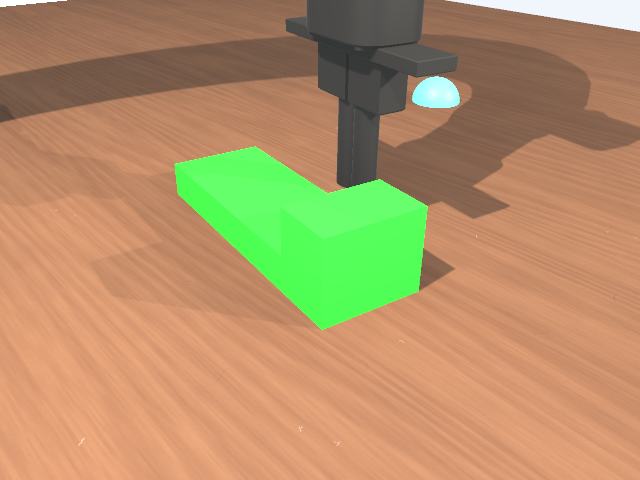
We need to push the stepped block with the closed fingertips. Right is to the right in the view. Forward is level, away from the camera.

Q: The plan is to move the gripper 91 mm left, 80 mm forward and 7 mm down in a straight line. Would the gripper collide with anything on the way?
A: Yes
